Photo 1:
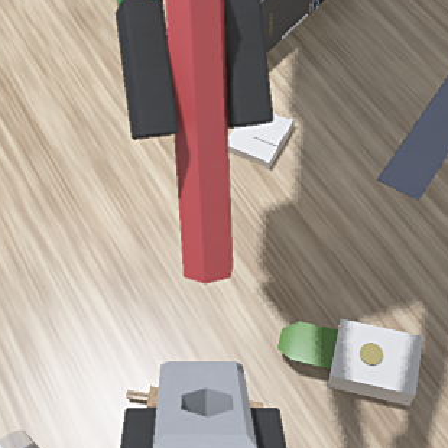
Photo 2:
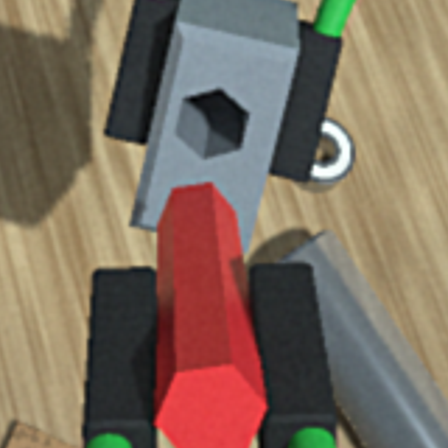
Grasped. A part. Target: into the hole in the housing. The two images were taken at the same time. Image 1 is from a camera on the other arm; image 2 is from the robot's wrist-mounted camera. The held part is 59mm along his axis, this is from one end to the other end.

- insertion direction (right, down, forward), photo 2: [0.05, -0.22, 0.97]
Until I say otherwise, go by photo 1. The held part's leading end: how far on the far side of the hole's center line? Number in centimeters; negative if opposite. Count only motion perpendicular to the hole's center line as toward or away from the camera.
+0.22
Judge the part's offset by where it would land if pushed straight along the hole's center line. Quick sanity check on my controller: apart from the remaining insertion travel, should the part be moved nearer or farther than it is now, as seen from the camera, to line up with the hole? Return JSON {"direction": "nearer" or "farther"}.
{"direction": "nearer"}
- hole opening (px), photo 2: (212, 123)
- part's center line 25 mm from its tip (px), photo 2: (201, 285)
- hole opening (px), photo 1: (206, 402)
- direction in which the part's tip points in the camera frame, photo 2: [-0.04, -0.09, 1.00]
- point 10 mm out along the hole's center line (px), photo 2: (208, 149)
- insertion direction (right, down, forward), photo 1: [-0.01, 0.97, 0.23]
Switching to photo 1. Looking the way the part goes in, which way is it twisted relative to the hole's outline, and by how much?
Clockwise, 9°
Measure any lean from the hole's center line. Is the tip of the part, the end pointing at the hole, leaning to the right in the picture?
Yes
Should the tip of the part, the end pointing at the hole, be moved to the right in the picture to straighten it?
No
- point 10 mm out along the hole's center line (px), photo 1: (207, 360)
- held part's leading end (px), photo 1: (208, 271)
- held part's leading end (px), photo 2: (196, 217)
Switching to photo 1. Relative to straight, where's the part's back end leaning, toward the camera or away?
It's leaning toward the camera.
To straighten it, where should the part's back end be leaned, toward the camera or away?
It should be leaned away from the camera.
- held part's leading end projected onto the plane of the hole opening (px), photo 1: (206, 397)
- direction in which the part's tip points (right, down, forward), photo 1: [0.05, 0.93, 0.37]
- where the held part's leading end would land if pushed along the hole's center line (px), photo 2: (208, 135)
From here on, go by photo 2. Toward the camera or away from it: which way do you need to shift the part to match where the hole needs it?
Toward
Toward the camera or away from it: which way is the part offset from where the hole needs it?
Away
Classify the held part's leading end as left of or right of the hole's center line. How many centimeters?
0.02 cm left
